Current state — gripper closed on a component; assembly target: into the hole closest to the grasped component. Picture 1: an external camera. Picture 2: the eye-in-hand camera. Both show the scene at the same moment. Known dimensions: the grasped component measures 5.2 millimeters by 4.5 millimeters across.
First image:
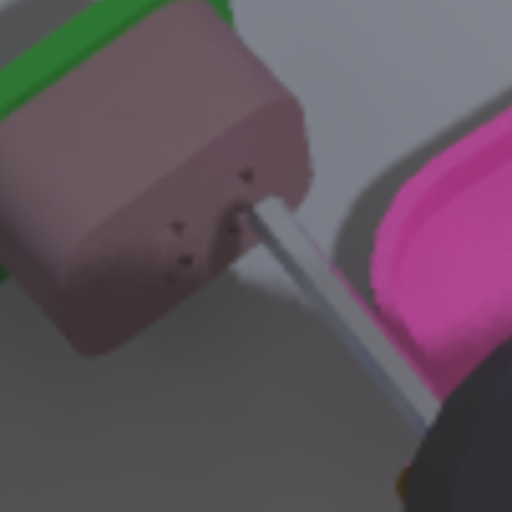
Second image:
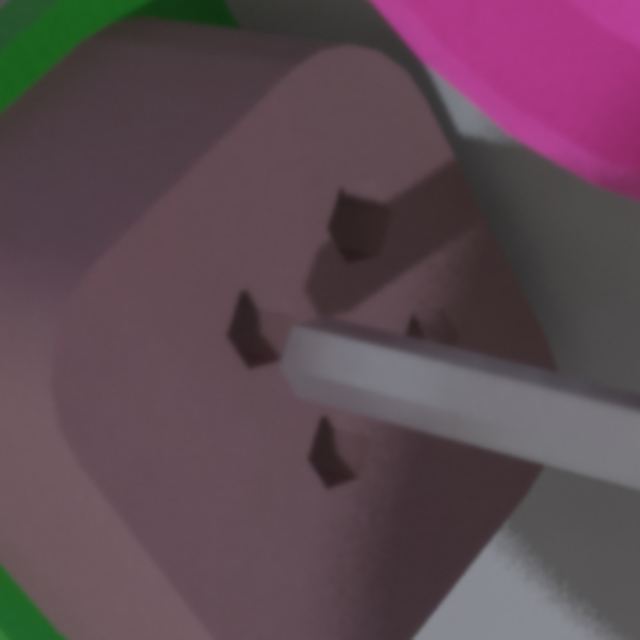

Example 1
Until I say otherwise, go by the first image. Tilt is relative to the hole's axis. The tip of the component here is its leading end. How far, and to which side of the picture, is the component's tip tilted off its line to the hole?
3° to the right

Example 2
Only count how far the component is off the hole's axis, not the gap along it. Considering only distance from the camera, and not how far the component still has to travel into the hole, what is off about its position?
It is too close to the camera

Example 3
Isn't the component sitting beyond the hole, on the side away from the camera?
No

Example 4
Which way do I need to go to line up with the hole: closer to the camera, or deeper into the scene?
Deeper into the scene.
